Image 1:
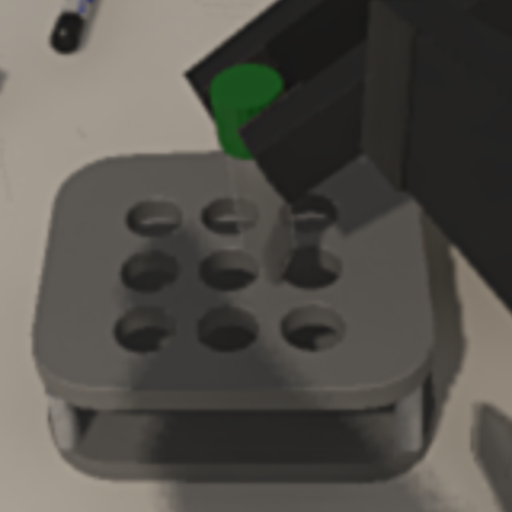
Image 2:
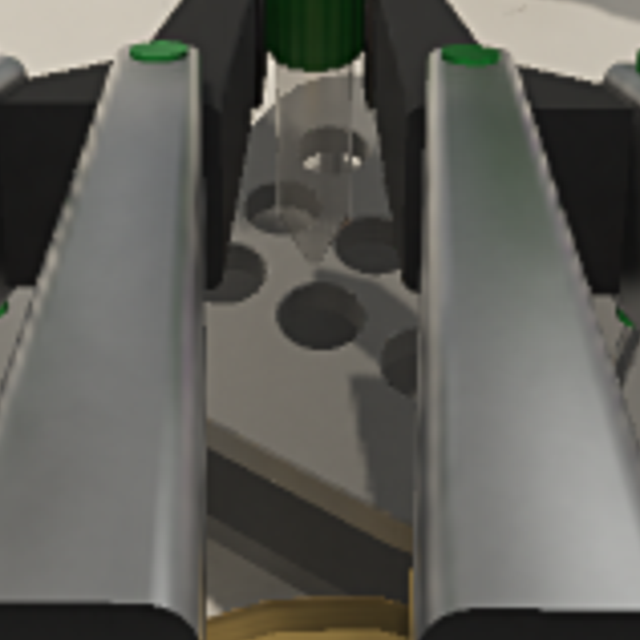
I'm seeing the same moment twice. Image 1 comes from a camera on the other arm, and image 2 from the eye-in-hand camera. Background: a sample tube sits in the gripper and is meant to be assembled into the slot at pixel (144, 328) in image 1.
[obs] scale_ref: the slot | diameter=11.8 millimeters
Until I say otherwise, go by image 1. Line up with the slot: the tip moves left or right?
Left
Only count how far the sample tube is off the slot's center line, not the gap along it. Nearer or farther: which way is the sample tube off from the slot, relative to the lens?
Farther
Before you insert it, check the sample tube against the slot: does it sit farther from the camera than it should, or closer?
Farther
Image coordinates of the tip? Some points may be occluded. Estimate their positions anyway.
(273, 278)
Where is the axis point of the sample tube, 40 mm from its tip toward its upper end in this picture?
(250, 120)
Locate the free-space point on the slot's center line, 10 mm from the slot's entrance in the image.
(138, 291)
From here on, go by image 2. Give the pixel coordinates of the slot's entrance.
(332, 149)
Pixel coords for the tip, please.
(313, 257)
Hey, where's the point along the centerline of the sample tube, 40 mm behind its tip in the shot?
(314, 18)
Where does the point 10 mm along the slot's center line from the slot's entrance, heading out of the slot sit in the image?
(333, 101)
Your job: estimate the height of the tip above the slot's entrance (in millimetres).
2 mm
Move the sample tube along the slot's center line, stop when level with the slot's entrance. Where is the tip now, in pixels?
(313, 268)
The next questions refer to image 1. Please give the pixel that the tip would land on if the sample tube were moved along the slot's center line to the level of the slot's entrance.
(274, 286)
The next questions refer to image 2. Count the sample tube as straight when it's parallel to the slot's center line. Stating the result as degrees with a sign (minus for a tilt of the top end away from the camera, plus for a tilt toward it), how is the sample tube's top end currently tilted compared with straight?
-2.5°
